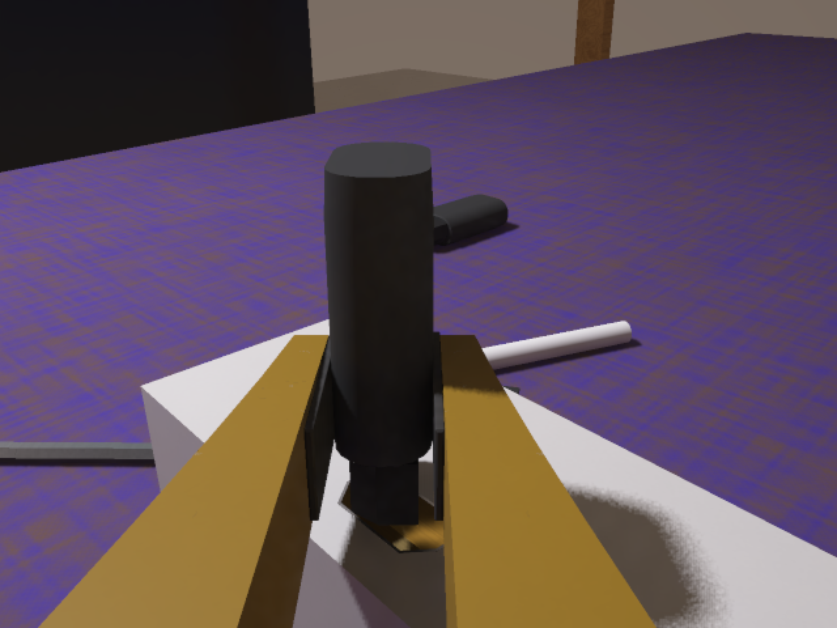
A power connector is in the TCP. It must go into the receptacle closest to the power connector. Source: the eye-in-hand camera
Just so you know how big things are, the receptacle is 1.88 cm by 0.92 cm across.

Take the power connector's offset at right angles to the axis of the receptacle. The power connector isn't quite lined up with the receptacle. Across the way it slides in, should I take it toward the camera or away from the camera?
toward
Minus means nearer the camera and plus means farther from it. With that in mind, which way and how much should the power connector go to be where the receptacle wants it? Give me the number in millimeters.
-3.0 mm
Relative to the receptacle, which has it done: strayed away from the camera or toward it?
away
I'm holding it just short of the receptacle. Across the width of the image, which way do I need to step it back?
To the right.
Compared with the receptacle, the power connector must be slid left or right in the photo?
Right
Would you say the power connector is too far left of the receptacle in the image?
Yes
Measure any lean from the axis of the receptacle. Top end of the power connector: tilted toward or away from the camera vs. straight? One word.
away
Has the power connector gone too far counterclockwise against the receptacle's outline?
No
